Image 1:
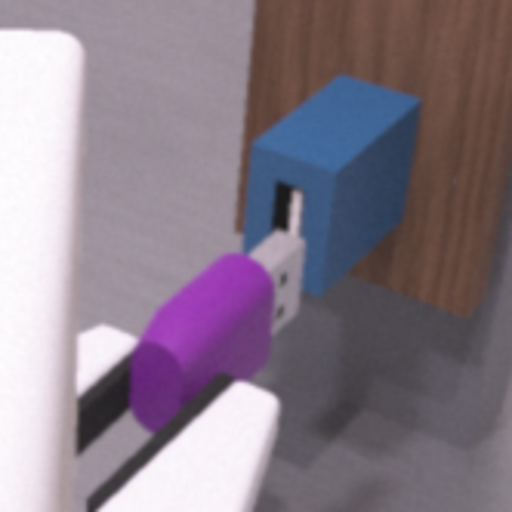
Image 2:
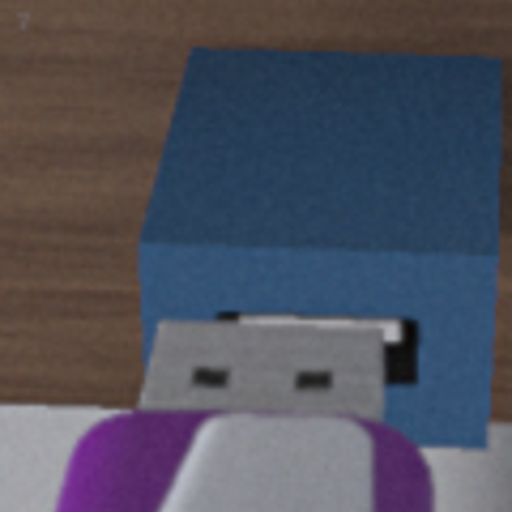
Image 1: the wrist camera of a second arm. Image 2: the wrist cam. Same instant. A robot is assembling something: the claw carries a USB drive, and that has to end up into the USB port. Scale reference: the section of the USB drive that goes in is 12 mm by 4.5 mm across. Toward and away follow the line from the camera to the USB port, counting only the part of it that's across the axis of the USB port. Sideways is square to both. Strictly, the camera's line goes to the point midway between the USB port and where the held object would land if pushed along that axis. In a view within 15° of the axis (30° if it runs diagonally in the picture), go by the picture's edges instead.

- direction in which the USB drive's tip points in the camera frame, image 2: [0.07, -0.61, 0.79]
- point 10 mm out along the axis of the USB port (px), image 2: (304, 442)
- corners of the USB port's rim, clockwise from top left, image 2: (214, 311), (420, 319), (417, 386), (216, 378)
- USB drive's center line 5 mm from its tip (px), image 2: (264, 409)
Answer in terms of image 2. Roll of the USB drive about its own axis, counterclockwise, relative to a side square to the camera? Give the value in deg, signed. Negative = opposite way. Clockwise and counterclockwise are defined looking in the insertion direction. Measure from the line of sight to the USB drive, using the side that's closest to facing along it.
9.1
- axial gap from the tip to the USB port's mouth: 13.3 mm
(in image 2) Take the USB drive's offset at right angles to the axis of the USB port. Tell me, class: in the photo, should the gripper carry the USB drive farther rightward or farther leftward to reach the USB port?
It should carry it farther rightward.
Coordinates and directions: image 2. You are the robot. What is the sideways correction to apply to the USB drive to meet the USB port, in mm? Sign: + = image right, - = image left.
+2.4 mm
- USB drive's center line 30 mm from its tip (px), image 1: (169, 376)
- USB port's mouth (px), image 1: (286, 221)
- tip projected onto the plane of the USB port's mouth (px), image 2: (292, 236)
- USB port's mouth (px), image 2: (317, 349)
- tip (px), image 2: (272, 357)
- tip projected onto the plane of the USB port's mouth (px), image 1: (334, 229)
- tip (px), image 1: (287, 271)
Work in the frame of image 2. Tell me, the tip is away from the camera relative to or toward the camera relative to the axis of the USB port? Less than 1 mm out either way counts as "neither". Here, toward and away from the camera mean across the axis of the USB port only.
toward
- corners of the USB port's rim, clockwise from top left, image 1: (276, 179), (305, 189), (296, 261), (268, 251)
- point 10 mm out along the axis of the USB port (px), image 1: (251, 251)
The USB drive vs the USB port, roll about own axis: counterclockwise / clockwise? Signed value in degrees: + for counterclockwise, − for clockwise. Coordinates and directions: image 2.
0.5
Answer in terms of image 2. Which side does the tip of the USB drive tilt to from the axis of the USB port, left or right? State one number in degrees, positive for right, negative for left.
0.0
